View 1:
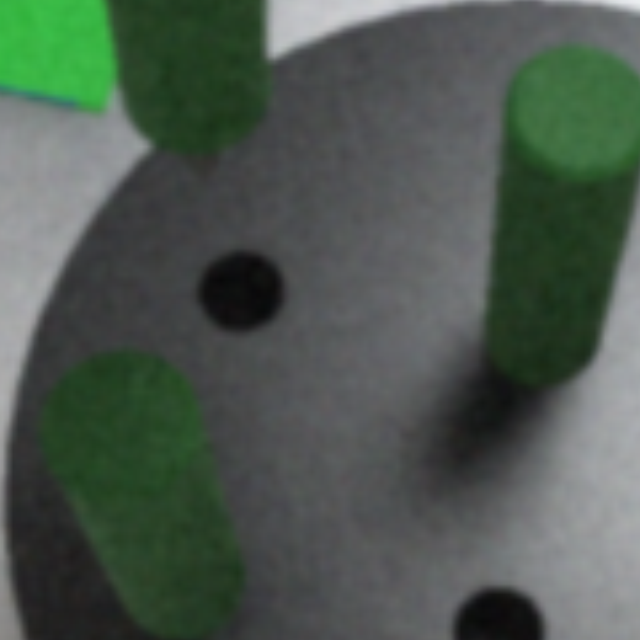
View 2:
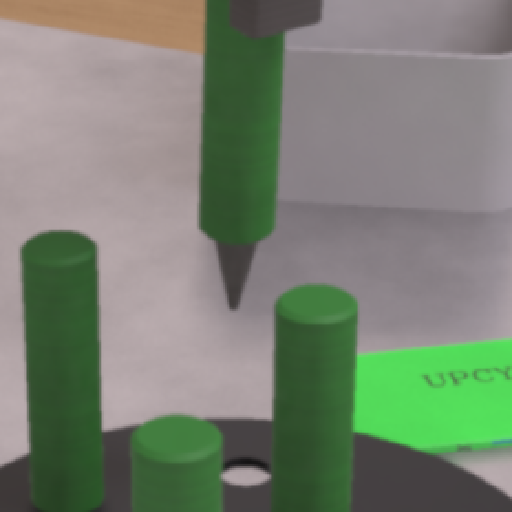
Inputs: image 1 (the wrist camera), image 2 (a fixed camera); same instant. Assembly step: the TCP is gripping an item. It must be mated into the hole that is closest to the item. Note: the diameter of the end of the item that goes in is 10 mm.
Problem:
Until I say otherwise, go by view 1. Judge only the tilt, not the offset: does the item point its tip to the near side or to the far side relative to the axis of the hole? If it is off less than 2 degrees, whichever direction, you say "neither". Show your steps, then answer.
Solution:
If it were straight, the item would be seen about 27° from end-on
It's seen about 27° from end-on
Its tail end leans 27 - 27 = 0°
=> neither

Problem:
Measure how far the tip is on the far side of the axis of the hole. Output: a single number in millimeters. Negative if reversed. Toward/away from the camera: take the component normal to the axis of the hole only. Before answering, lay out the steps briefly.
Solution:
View 1: tip at (203, 173), hole at (241, 291)
View 2: tip at (233, 308), hole at (245, 471)
Let g be the gap along the axis, d the offset away from view 1's camera, and s the offset to the right in view 1
s ≈ -1.5 mm
In view 1 it looks 13.6 mm out along the axis: 0.4 g + 0.92 d + 0.01 s = 13.6
In view 2 it looks 33.5 mm out along the axis: 0.86 g + 0.33 d - 0.4 s = 33.5
Solving: g = 39.1 mm, d = -2.2 mm
=> -2.2

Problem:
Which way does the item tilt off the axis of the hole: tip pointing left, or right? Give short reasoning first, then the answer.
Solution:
Tip at (203, 173)
30 mm back along its center line: (189, 33)
If it were straight, that would be at (173, 35)
The difference has a component of 16.6 px right
At about 10.31 px/mm, that's 16.6 / 10.31 = 1.6 mm
Its tail end leans asin(1.6 / 30) = 3° that way, so its tip points left
=> left
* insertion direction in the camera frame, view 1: [0.19, 0.35, 0.92]
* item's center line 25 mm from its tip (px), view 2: (237, 198)
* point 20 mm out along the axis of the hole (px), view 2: (246, 389)
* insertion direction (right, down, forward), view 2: [0.06, 0.85, 0.52]
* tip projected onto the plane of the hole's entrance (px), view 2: (232, 471)
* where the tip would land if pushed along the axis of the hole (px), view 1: (233, 310)

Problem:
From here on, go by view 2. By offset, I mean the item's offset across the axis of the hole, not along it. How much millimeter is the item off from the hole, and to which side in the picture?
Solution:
2.8 mm to the left

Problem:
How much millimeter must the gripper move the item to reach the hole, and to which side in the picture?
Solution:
2.8 mm to the right

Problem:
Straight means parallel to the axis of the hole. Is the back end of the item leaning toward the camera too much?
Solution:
Yes
